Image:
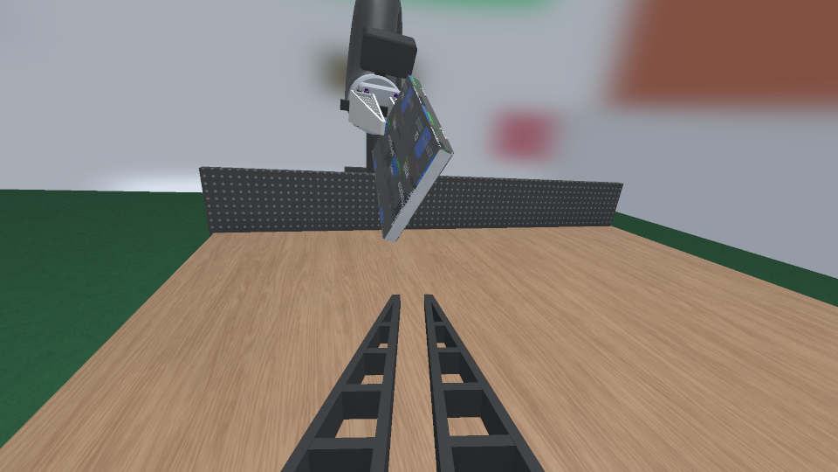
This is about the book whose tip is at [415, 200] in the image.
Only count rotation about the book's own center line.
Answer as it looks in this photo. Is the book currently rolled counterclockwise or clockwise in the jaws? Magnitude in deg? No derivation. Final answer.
Clockwise, 16°

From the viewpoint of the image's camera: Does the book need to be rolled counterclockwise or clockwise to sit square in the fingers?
Counterclockwise

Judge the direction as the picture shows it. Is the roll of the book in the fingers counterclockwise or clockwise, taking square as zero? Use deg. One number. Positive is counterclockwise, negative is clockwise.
-16

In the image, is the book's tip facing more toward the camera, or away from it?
Toward

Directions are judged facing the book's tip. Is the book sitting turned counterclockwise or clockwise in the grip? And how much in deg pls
Clockwise, 16°
